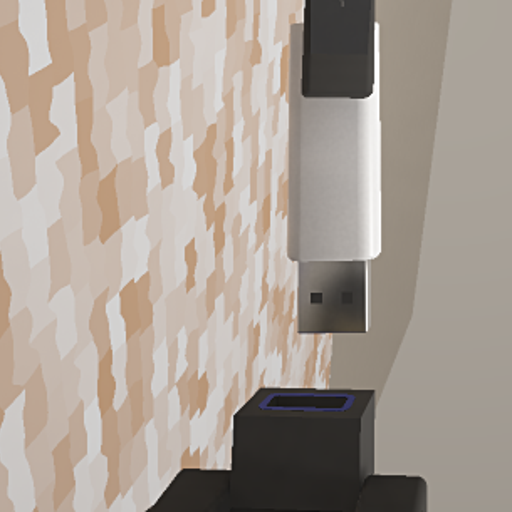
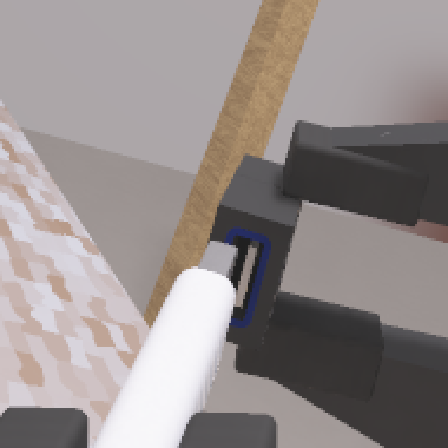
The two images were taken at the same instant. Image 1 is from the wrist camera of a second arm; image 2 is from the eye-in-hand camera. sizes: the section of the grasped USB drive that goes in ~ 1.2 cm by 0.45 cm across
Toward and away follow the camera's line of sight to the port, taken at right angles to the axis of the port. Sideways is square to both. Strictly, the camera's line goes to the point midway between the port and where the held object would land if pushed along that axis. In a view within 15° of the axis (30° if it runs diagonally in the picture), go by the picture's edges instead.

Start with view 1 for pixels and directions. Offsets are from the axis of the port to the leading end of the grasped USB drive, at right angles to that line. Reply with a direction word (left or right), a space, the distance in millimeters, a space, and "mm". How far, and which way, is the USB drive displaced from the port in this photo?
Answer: right 4.1 mm
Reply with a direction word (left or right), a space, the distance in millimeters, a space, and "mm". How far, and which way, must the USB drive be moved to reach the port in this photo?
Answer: left 4.1 mm
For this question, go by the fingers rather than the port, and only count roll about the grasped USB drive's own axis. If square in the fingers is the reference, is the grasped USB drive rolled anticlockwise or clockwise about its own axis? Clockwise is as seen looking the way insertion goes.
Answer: clockwise
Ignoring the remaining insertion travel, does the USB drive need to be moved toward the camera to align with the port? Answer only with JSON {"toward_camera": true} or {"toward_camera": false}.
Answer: {"toward_camera": true}
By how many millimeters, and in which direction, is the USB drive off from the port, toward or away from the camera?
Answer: 1.8 mm away from the camera
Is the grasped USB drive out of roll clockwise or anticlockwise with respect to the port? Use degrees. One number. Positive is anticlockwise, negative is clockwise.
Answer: 0
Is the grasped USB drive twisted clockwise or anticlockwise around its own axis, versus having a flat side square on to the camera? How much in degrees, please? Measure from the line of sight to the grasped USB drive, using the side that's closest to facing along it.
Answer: clockwise, 13 deg
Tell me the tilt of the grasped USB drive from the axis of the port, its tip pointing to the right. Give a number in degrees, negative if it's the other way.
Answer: 1
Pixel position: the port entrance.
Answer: x=307, y=402
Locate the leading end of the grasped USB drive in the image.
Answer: x=334, y=330
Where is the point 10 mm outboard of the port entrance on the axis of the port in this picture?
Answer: x=309, y=337
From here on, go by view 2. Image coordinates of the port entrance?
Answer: x=239, y=277
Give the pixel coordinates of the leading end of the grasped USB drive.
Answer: x=214, y=281
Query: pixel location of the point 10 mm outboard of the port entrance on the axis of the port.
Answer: x=226, y=309
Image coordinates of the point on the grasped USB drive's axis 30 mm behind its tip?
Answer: x=161, y=408
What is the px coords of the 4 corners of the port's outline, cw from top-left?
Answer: x=234, y=233, x=264, y=243, x=243, y=321, x=213, y=311
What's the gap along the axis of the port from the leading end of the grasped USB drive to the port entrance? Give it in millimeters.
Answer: 10.5 mm
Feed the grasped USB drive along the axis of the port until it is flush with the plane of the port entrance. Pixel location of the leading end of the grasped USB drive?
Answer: x=228, y=250
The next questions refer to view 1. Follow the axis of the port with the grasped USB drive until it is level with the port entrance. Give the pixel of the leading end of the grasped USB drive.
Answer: x=333, y=396
